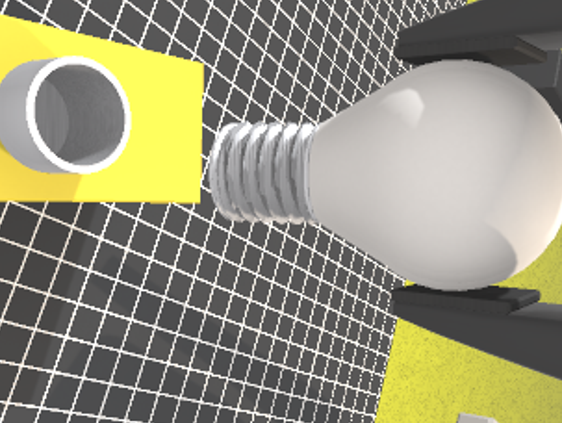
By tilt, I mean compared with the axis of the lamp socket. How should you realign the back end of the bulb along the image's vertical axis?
Tilt it up
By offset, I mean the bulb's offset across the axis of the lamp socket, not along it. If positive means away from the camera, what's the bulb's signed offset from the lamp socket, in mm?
+8.0 mm
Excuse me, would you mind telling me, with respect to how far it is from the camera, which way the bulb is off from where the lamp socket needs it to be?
Too far from the camera
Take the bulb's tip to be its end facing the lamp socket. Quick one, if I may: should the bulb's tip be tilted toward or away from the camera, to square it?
Away
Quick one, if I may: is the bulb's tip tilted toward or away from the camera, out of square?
Toward
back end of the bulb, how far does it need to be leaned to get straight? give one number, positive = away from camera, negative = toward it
-17°
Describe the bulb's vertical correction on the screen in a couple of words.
Move it up
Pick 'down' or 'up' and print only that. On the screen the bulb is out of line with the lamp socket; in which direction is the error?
down
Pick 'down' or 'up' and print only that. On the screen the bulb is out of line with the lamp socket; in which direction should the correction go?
up
